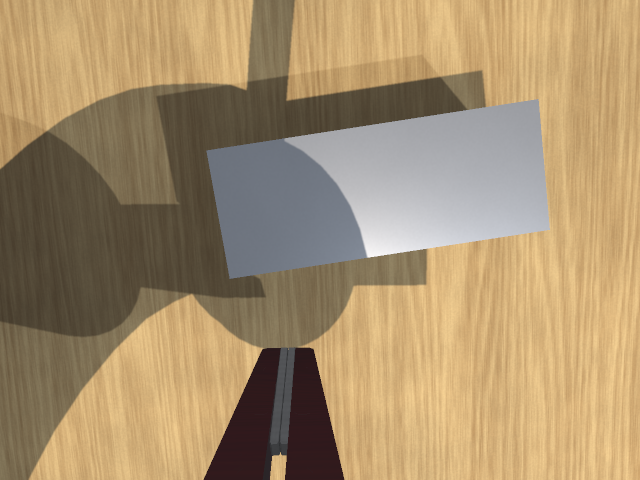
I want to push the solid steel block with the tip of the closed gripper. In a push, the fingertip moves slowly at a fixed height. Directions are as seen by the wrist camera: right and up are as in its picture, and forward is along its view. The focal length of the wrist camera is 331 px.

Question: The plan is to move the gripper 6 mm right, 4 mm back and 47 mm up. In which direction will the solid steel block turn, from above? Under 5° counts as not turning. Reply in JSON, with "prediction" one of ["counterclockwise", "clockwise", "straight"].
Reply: {"prediction": "clockwise"}
